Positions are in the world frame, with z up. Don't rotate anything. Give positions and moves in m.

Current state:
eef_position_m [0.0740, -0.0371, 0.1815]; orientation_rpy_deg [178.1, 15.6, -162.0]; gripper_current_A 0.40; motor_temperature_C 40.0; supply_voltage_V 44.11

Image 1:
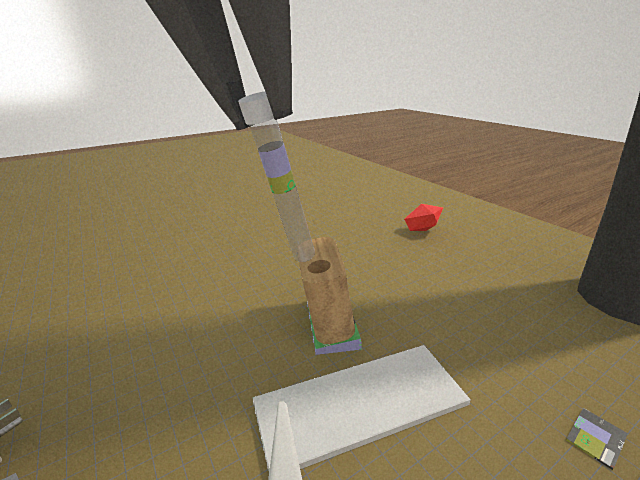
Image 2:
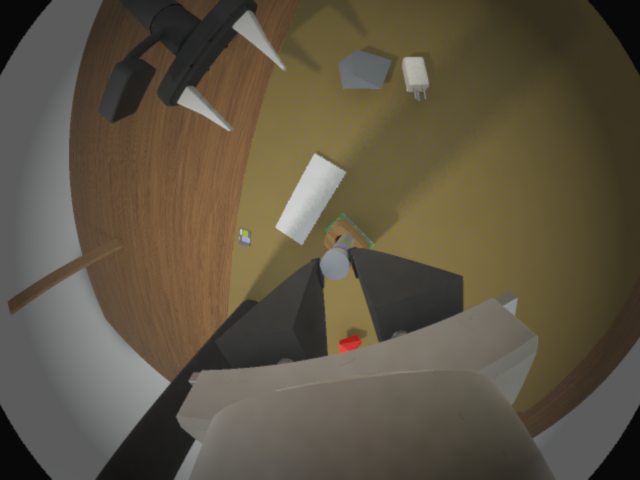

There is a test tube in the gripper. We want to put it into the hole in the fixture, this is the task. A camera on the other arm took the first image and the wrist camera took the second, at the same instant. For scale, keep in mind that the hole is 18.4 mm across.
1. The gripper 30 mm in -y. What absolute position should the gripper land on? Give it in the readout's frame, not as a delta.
[0.0740, -0.0671, 0.1815]
